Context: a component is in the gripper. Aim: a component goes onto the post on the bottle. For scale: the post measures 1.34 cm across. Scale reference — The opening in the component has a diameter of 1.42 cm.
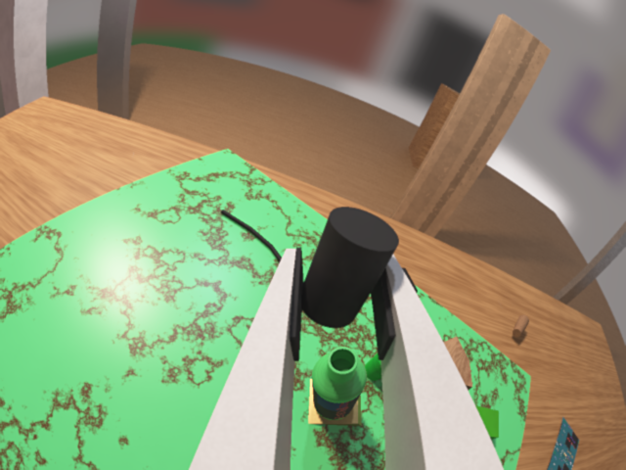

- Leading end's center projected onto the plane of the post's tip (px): (324, 364)

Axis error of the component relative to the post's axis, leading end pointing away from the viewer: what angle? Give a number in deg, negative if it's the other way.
-12
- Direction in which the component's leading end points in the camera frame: [-0.28, 0.80, 0.53]

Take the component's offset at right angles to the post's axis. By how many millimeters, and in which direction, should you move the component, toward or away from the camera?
3 mm away from the camera

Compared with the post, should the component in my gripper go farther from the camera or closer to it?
It should go farther from the camera.
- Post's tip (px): (342, 360)
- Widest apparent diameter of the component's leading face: 61 px
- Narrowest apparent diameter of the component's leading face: 42 px

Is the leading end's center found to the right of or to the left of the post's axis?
Left

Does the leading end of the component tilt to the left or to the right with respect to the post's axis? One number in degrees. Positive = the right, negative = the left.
-16

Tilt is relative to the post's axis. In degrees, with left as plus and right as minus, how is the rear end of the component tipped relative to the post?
-16°
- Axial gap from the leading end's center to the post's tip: 49 mm
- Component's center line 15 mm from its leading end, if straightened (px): (329, 270)
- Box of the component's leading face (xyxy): [298, 282, 356, 328]
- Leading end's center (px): (328, 304)
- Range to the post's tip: 12.5 cm
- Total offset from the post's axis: 8 mm
